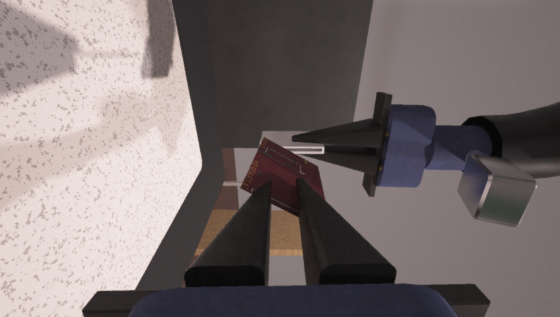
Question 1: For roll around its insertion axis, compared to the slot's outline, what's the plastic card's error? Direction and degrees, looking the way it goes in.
Clockwise 28°

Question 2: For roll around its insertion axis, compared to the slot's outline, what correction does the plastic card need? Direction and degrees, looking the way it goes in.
Counterclockwise 28°

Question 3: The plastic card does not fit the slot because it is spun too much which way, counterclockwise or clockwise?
clockwise

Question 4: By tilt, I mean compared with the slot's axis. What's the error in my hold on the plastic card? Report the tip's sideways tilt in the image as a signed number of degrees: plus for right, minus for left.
4°

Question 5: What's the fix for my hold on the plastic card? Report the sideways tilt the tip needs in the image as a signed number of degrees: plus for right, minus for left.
-4°

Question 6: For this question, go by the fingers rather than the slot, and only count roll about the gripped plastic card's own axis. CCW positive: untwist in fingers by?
+28°

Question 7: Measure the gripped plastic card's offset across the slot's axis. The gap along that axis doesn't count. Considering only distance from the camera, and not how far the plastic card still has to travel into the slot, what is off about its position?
It is too close to the camera

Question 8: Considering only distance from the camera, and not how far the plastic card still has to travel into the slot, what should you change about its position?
Move it farther from the camera

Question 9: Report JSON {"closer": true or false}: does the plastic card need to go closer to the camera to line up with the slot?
{"closer": false}
